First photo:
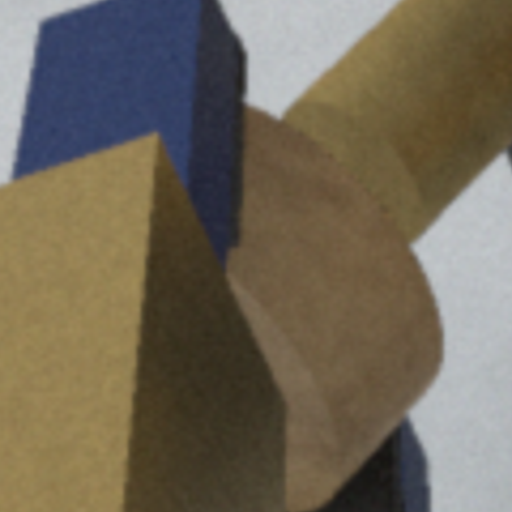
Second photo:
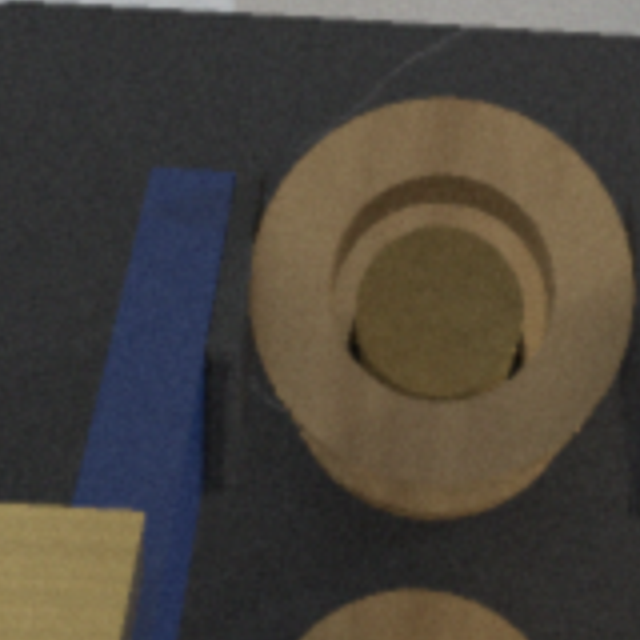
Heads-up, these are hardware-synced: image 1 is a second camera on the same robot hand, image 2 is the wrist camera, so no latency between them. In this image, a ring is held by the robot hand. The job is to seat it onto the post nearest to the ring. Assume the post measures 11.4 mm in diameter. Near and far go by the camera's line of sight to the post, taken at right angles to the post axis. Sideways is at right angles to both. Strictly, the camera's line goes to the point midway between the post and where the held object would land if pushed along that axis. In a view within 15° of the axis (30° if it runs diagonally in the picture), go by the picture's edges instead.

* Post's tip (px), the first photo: (350, 174)
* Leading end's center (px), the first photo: (289, 247)
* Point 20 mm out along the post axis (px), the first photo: (137, 386)
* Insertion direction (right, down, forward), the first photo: [0.63, -0.54, 0.56]
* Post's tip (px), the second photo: (439, 310)
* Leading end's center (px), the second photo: (439, 309)
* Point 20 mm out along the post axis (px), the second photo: (443, 264)
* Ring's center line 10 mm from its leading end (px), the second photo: (441, 287)
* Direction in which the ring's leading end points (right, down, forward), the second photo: [-0.02, 0.30, 0.95]
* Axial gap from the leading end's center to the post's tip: 7 mm
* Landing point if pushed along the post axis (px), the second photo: (438, 323)
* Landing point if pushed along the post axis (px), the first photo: (361, 176)

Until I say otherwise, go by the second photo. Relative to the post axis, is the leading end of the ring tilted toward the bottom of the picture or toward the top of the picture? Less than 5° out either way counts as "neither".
neither

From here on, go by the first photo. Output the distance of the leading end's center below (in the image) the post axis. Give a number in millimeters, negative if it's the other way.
1
